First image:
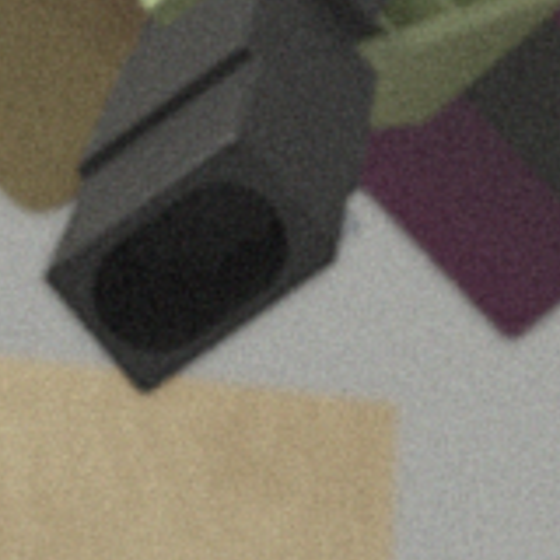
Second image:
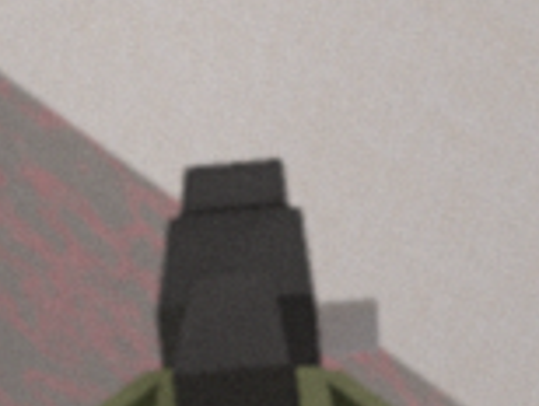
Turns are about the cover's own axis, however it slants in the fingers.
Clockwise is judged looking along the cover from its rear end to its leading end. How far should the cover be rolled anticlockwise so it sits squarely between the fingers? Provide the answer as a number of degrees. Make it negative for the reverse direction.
-5

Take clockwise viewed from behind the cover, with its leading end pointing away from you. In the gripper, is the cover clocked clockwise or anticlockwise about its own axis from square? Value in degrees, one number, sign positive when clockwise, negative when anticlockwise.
-5

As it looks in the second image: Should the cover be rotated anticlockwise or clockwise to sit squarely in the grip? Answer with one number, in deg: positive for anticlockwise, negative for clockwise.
-5
